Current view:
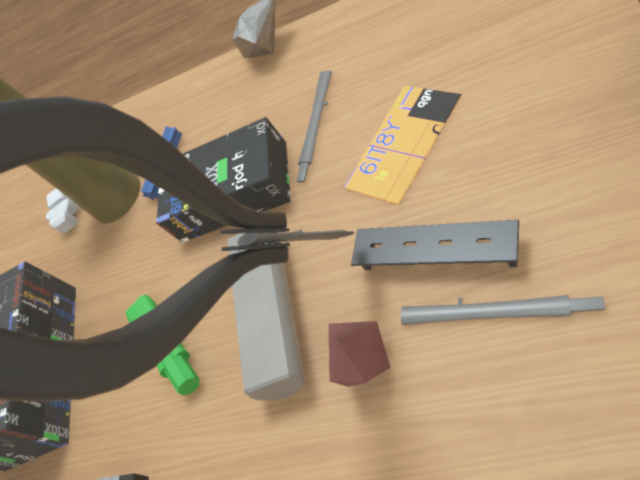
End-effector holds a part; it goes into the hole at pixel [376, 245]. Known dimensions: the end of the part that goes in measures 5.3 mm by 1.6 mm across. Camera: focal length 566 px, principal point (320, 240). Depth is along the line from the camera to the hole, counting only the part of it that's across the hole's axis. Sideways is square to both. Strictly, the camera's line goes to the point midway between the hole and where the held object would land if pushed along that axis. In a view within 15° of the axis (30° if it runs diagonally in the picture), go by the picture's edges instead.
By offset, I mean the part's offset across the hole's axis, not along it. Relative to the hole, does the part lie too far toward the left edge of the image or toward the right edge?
It lies too far toward the left edge.
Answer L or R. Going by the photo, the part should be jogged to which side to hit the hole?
R
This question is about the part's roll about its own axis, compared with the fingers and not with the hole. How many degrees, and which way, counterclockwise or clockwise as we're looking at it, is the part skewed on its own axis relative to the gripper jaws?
16 degrees counterclockwise
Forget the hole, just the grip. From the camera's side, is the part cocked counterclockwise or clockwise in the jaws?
counterclockwise
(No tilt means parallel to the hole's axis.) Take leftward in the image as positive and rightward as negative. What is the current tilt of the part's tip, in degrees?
-19°
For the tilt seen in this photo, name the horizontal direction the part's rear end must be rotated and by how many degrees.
Right, 19°
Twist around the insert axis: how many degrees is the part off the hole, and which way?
16°, counterclockwise
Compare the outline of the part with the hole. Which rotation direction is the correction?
Clockwise
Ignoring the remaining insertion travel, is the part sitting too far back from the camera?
Yes.
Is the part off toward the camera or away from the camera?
away from the camera
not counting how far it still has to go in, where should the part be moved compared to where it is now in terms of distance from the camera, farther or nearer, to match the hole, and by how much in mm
nearer, 6.4 mm
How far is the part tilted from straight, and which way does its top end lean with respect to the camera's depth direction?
23 degrees, top end toward the camera
